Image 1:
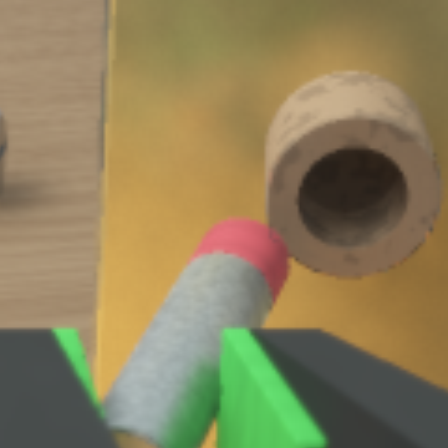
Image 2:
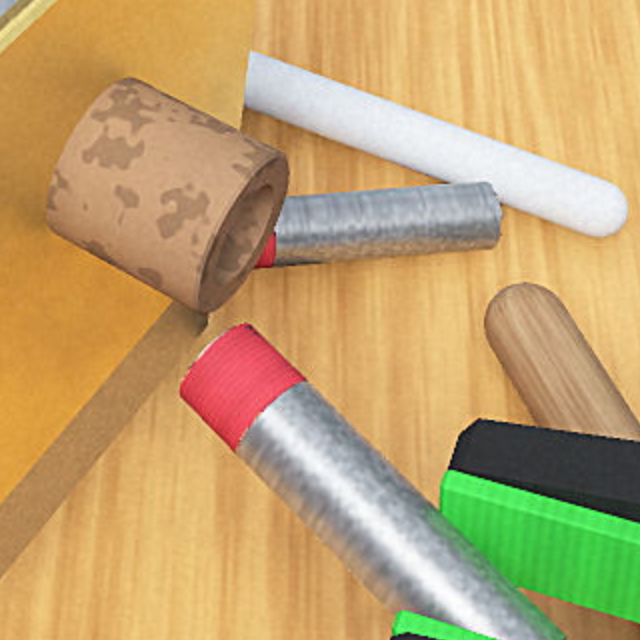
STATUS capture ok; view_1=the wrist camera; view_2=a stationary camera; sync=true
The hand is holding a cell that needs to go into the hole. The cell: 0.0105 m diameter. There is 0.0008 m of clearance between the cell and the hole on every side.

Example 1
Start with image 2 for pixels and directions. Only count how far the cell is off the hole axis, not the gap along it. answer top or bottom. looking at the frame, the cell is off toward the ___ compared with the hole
bottom
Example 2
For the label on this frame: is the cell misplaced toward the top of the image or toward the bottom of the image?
Bottom
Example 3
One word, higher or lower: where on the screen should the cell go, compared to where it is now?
higher
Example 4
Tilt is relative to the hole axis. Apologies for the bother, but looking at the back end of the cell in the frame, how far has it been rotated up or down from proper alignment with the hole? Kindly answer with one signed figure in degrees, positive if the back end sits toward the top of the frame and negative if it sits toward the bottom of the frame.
-15°
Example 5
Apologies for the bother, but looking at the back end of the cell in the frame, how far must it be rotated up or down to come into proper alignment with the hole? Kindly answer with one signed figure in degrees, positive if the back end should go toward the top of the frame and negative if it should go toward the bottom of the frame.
+15°
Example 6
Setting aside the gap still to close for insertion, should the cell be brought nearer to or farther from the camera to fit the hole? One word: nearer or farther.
farther
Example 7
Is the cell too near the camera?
Yes
